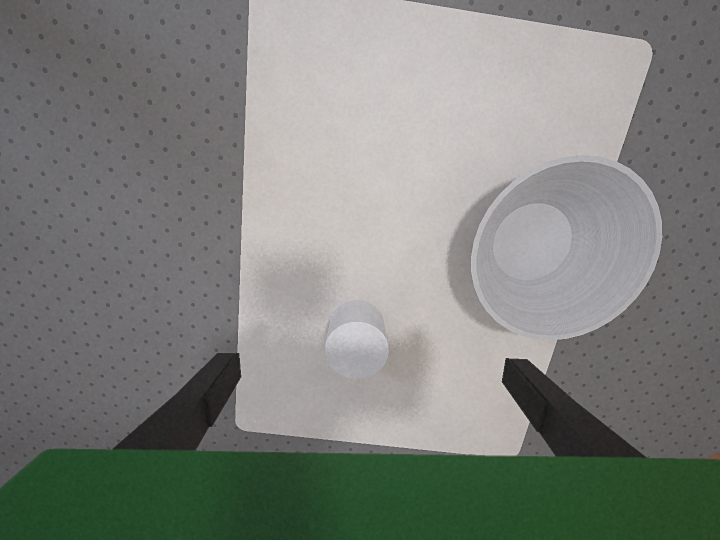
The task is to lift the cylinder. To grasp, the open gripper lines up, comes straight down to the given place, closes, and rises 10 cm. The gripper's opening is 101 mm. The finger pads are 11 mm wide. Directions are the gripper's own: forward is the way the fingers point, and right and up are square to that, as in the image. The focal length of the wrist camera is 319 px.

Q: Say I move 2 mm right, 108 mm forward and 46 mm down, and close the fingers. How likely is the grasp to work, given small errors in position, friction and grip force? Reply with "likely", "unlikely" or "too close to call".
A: likely
